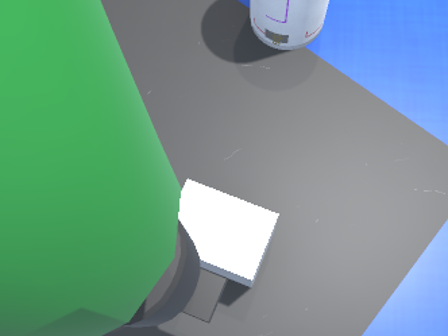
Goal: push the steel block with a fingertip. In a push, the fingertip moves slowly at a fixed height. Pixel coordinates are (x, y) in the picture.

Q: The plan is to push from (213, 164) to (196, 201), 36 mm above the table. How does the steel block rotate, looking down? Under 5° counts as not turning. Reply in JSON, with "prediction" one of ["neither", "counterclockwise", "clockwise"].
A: {"prediction": "counterclockwise"}
